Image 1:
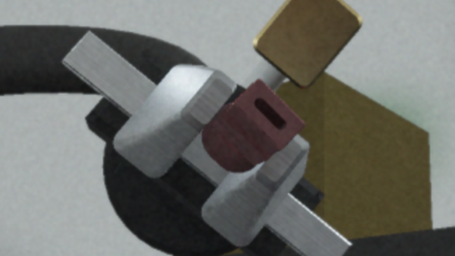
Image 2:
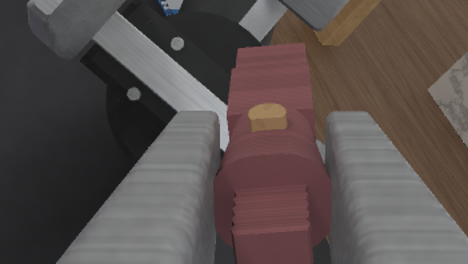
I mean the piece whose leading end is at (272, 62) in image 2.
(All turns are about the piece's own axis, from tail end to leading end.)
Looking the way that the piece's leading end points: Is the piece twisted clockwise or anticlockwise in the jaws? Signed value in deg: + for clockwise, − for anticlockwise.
-5

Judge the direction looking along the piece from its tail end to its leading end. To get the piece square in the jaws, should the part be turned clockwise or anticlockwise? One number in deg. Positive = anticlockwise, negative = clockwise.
-5

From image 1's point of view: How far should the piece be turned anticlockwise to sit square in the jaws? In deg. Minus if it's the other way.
5
